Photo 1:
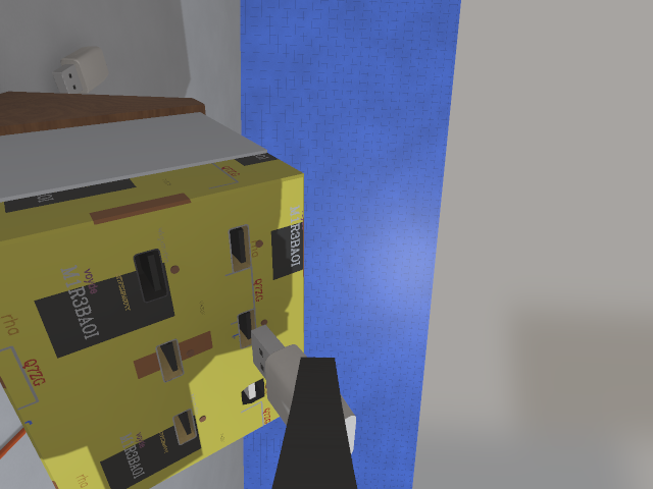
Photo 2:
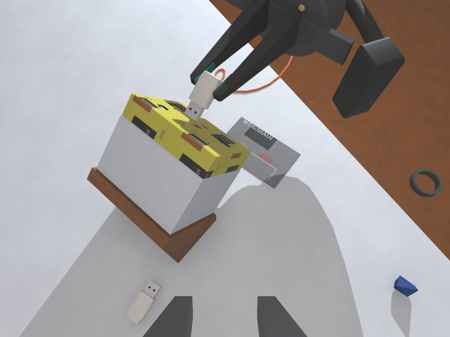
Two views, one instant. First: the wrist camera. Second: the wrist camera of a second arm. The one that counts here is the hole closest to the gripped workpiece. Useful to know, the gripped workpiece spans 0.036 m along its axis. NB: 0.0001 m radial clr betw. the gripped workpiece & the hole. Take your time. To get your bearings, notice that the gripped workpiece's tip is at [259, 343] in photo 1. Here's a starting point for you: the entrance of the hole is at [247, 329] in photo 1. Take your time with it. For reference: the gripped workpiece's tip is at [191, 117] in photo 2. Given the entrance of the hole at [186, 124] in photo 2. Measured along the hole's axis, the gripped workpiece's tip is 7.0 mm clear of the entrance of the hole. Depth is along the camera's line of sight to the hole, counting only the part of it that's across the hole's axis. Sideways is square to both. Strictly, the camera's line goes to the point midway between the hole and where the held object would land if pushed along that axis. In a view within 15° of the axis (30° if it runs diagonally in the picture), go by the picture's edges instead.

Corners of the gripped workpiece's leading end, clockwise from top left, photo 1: [250, 330], [265, 323], [267, 356], [253, 363]
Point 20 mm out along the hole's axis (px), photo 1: [283, 374]
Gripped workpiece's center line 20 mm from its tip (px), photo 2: [203, 94]
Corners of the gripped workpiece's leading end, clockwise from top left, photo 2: [184, 112], [187, 113], [198, 121], [195, 121]
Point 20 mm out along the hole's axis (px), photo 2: [198, 102]
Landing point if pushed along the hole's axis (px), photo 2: [186, 124]
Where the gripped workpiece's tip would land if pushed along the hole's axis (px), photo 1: [247, 329]
